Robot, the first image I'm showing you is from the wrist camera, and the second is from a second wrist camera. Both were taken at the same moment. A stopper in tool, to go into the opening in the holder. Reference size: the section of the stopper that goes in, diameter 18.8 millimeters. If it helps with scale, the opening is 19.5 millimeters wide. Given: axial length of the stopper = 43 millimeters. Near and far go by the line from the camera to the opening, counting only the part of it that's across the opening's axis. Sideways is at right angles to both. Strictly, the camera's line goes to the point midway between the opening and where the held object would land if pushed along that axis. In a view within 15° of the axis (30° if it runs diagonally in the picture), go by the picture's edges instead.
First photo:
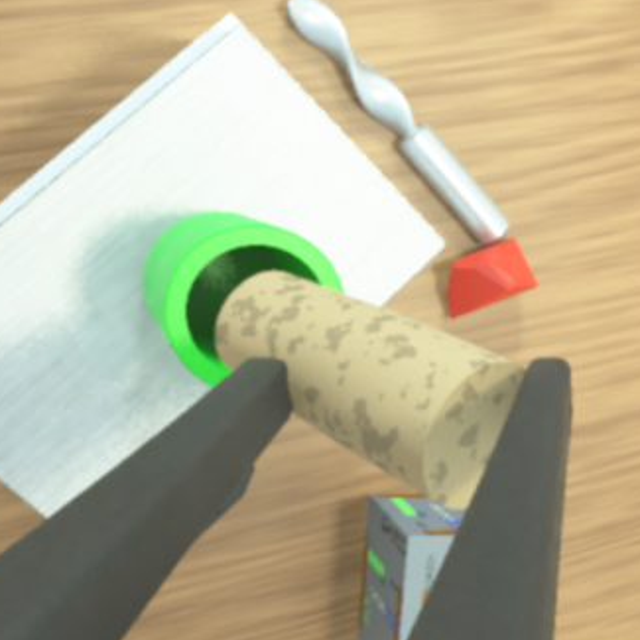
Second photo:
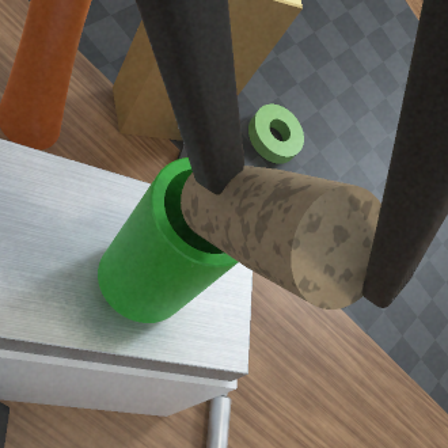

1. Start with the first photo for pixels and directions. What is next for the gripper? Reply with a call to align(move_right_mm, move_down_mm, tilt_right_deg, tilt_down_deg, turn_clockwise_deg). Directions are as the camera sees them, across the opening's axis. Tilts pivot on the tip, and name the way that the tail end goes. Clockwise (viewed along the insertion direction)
align(0.1, -1.1, -29, -15, 0)
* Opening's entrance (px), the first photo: x=257, y=311
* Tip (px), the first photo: x=263, y=323
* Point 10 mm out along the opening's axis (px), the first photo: x=267, y=318
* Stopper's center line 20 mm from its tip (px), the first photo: x=359, y=372
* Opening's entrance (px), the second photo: x=208, y=211
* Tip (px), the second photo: x=215, y=201
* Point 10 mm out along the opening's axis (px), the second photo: x=226, y=191
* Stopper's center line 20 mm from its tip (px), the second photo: x=266, y=220
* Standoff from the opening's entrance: 6.2 mm
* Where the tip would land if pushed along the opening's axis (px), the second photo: x=204, y=213
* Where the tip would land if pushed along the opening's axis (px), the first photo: x=257, y=318
